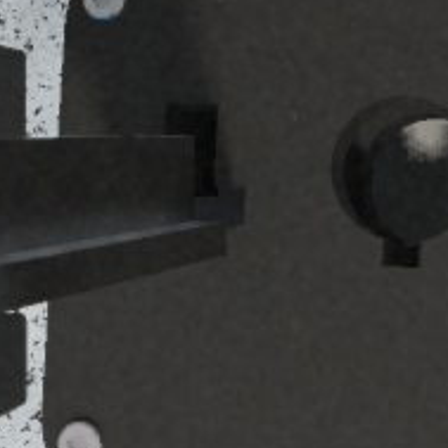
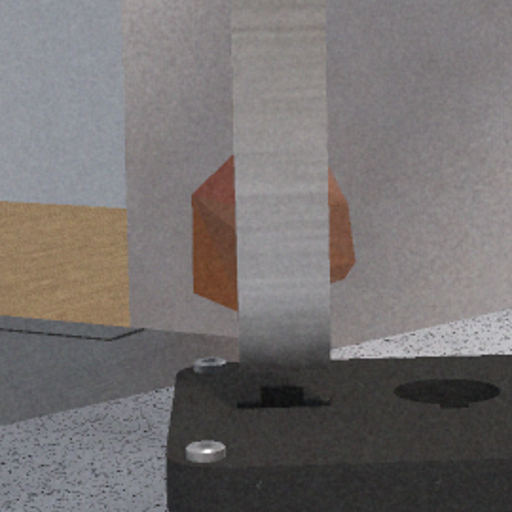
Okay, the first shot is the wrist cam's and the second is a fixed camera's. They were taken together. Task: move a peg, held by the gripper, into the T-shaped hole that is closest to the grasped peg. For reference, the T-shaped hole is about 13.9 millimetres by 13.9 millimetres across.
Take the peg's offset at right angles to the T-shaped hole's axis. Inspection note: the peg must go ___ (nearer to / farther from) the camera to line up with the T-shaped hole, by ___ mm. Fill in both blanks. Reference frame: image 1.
Farther from, 1.0 mm

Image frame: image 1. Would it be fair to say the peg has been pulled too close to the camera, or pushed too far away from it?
pulled

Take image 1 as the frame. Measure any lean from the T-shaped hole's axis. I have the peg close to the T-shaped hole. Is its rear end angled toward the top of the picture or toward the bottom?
Bottom

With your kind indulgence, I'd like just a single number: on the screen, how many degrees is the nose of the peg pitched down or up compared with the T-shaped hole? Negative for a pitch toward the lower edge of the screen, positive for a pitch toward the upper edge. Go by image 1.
+6°

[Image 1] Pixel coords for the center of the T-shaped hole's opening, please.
(188, 161)

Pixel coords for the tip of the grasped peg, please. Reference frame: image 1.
(169, 194)

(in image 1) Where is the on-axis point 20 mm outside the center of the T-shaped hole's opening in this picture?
(134, 145)

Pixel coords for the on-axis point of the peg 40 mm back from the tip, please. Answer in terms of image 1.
(36, 210)

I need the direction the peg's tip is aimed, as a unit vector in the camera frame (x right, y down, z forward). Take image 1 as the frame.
[0.38, 0.09, 0.92]

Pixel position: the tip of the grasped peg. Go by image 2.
(283, 356)

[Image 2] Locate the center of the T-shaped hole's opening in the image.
(282, 396)

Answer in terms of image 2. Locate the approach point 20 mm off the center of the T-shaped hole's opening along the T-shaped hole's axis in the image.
(280, 267)

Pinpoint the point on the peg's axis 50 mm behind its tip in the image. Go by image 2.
(275, 27)

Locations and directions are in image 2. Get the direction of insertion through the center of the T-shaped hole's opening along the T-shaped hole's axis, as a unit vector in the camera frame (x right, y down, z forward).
[0.01, 0.99, 0.10]

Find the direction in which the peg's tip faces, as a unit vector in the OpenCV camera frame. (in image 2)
[0.01, 0.98, 0.21]

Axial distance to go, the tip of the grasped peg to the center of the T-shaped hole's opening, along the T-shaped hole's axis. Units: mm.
7.1 mm

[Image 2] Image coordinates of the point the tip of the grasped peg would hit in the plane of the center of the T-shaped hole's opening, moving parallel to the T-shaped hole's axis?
(284, 402)

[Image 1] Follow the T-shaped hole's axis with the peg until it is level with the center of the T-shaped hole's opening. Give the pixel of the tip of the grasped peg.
(187, 198)

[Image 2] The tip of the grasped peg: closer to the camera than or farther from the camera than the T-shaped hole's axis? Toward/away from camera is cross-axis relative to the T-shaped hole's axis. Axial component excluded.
closer

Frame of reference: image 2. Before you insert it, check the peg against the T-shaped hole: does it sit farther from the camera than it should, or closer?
Closer
